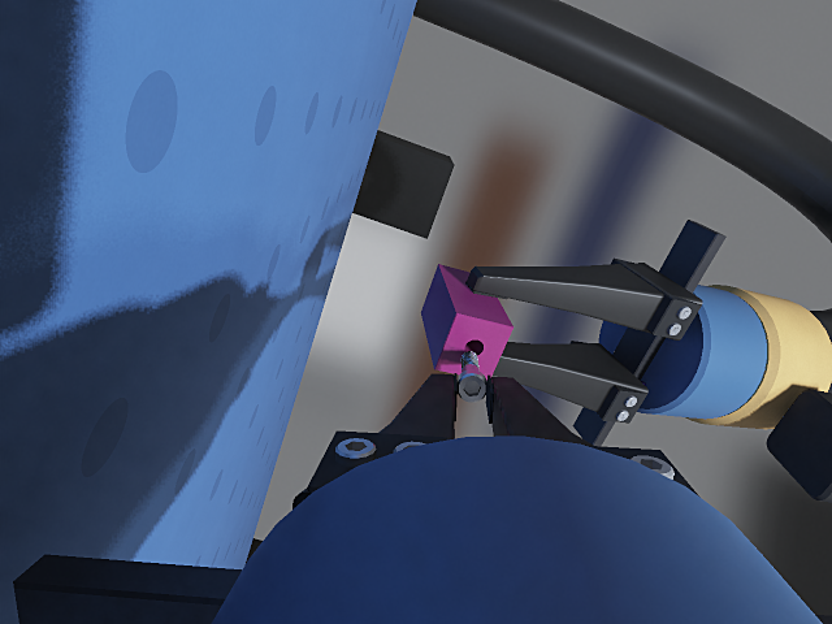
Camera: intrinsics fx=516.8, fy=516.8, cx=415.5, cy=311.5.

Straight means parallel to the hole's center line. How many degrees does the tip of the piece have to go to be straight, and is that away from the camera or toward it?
17.8°, toward the camera
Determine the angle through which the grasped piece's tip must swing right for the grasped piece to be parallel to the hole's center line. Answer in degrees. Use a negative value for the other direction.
-3.9
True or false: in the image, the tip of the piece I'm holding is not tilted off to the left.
True
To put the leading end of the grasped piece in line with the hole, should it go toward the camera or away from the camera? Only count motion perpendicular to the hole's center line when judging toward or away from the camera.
toward
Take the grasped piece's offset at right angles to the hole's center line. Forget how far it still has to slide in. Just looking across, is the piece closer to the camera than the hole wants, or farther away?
farther away
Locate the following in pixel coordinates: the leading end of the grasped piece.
[469, 358]
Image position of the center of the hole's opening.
[474, 348]
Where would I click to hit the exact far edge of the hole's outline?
[476, 356]
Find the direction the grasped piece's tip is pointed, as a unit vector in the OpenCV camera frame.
[0.07, -0.21, 0.98]
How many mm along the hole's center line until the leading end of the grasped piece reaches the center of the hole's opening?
1.6 mm
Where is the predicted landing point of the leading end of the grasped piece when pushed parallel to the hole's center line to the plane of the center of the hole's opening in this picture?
[468, 356]
